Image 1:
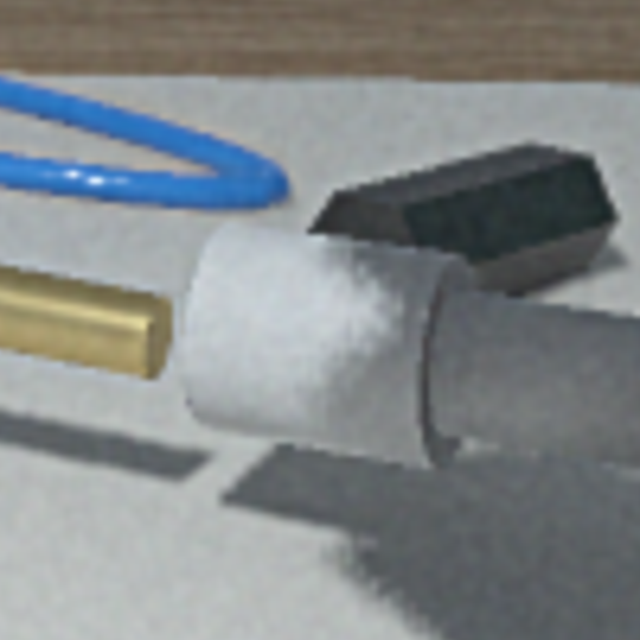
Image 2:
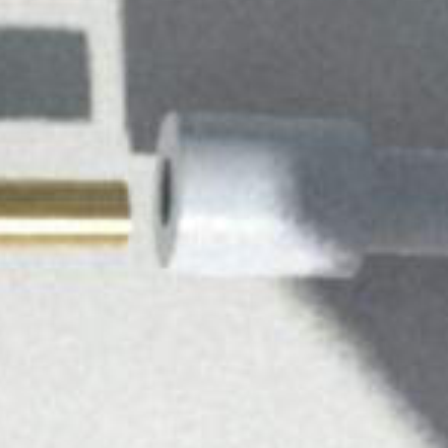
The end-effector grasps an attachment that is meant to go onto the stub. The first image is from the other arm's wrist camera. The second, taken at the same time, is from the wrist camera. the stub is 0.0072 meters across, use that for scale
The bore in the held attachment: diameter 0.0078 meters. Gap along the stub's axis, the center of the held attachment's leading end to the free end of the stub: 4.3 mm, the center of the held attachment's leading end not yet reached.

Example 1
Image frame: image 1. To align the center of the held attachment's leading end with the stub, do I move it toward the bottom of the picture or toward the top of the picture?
down
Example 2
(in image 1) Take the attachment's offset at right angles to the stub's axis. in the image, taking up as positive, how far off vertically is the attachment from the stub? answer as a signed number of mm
+2 mm
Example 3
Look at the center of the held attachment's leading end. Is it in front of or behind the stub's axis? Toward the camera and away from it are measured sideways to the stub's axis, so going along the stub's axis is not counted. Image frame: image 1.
behind
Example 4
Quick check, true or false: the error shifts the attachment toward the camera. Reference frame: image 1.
False
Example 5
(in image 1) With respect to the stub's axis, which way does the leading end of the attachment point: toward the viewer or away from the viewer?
away
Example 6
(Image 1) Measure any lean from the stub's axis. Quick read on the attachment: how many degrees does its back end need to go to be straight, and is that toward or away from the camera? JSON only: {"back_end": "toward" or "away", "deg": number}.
{"back_end": "away", "deg": 2.5}
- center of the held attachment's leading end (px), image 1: (216, 324)
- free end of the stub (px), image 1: (159, 337)
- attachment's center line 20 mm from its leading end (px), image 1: (443, 360)
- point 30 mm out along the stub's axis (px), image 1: (505, 405)
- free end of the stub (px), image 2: (124, 213)
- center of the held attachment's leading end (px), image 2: (166, 191)
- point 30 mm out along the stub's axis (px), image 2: (388, 214)
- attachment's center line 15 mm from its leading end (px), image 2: (302, 197)
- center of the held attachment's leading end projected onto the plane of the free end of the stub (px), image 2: (126, 191)
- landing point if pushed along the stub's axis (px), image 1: (169, 315)
